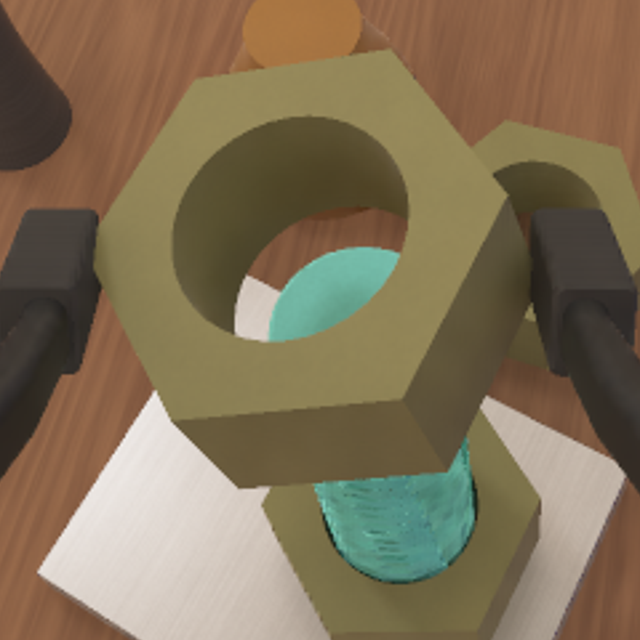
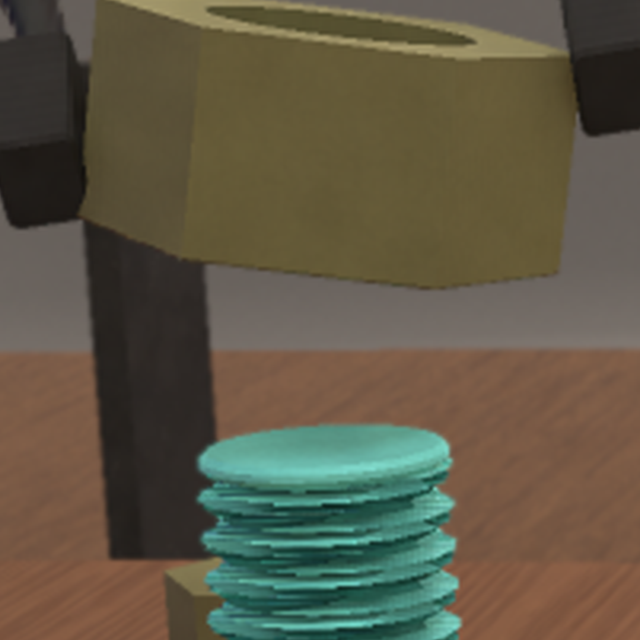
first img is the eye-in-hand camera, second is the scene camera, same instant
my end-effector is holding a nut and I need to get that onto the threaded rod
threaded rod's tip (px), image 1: (360, 330)
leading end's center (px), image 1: (341, 307)
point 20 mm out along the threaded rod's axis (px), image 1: (343, 256)
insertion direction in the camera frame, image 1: [0.13, 0.62, 0.78]
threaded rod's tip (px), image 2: (323, 445)
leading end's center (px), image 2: (319, 247)
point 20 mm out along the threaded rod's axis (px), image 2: (309, 229)
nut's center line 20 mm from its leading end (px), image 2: (341, 29)
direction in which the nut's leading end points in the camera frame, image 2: [-0.13, 0.96, 0.24]
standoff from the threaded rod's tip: 18 mm
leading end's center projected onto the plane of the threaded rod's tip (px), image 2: (331, 435)
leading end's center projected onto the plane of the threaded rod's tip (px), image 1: (356, 369)
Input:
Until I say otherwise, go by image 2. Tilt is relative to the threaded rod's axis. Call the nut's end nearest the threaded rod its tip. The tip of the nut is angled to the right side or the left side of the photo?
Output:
It is angled to the left side.
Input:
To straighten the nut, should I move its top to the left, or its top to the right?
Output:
Top to the left
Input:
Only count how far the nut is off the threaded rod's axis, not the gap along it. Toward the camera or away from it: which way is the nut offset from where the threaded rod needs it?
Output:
Away
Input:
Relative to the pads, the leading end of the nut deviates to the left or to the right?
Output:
left
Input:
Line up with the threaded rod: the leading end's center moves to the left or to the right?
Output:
left
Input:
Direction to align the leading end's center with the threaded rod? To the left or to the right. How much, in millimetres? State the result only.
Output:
left, 1 mm
